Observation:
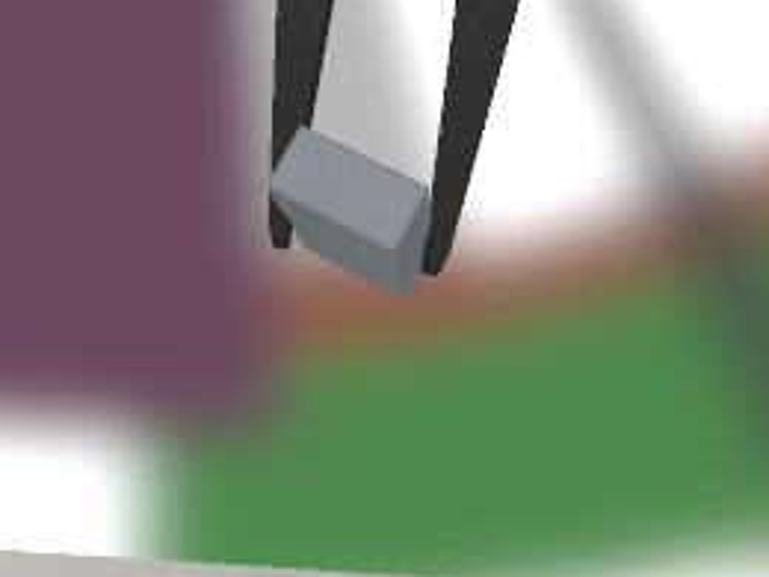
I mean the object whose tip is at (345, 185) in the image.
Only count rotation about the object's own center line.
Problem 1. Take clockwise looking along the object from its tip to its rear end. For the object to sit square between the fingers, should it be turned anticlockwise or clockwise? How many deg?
19.4 deg anticlockwise

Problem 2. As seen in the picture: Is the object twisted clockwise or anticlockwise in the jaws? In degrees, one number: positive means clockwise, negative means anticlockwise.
19.4

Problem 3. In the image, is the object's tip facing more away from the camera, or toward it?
toward

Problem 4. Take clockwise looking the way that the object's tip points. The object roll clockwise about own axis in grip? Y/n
no

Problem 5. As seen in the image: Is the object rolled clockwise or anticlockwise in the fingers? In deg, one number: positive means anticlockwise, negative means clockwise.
-19.4
